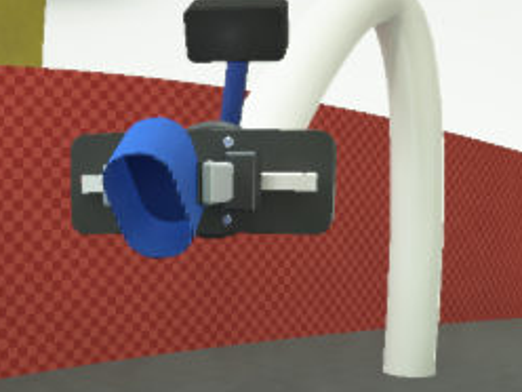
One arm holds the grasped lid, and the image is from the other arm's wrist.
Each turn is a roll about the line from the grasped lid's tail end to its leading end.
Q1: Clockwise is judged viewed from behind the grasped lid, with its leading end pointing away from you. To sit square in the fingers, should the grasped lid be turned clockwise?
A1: No
